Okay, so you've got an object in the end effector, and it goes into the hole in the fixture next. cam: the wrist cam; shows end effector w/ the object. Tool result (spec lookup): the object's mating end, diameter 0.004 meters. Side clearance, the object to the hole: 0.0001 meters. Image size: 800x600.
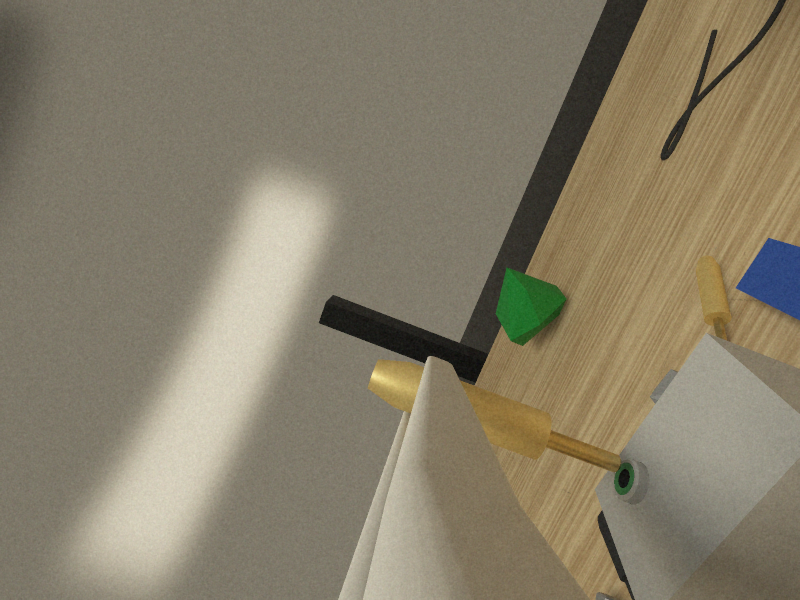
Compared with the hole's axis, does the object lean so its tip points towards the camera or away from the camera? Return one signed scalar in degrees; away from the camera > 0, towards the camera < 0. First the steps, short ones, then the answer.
If it were straight, the object would be seen about 59° from end-on
It's seen about 63° from end-on
Its rear end leans 63 - 59 = 4° away from the camera, so its tip points towards the camera
=> -4
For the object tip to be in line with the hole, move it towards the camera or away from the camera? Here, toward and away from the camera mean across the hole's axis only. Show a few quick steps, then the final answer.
Tip at (618, 464), hole at (624, 478)
Gap along the axis ≈ 3.8 mm
Pushed straight in, it lands at (633, 470)
Its miss has a component of 7.4 px towards the camera
Scale that way ≈ 2.73 px/mm
Offset = 7.4 / 2.73 = 2.7 mm
=> Away
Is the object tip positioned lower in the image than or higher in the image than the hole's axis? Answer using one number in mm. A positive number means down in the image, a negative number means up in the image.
-2.4
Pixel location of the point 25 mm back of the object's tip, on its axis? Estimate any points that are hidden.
(510, 424)
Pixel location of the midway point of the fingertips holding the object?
(428, 384)
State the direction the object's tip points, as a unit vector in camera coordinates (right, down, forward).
[0.94, 0.34, -0.04]
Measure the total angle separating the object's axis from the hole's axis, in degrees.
4
